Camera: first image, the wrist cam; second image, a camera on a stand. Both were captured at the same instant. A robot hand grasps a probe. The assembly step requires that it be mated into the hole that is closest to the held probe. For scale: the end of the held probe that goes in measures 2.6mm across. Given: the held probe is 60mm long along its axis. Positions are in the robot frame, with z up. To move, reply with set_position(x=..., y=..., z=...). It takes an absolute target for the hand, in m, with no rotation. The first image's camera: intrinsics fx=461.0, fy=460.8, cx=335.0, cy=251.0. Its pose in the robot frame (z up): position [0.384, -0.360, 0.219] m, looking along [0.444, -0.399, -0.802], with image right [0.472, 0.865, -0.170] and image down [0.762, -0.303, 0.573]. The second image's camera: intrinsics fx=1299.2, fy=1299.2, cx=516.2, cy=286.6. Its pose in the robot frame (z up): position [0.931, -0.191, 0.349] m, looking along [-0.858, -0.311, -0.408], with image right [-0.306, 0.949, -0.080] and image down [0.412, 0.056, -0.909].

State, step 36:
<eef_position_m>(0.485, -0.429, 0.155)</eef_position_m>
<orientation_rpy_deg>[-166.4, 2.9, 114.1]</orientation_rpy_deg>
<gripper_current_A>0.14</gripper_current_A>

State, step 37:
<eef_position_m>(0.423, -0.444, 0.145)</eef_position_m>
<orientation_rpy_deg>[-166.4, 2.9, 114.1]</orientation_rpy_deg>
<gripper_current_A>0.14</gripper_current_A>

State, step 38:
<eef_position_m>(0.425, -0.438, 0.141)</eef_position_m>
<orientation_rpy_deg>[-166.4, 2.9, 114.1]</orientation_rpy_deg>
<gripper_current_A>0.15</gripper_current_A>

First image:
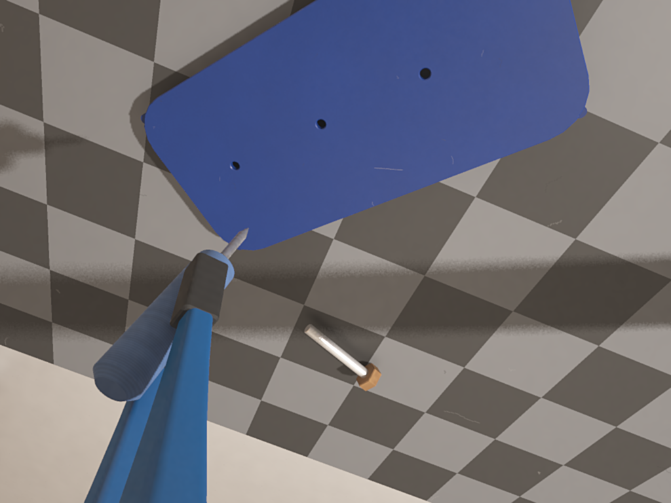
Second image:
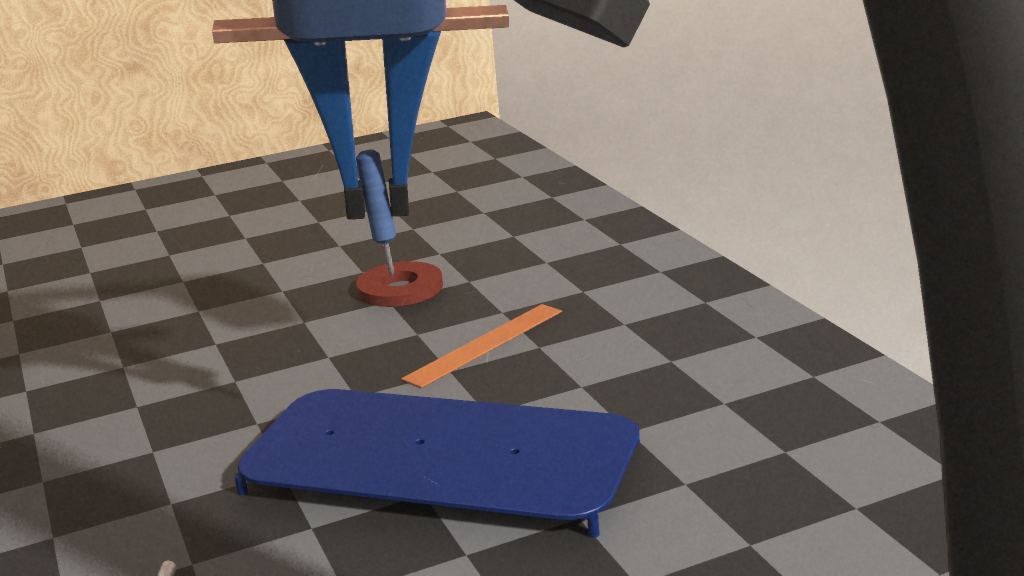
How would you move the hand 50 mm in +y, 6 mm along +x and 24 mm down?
set_position(x=0.431, y=-0.388, z=0.117)

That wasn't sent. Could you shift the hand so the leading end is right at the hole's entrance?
set_position(x=0.427, y=-0.434, z=0.054)

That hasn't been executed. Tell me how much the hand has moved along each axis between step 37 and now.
(0.002, 0.006, -0.004)
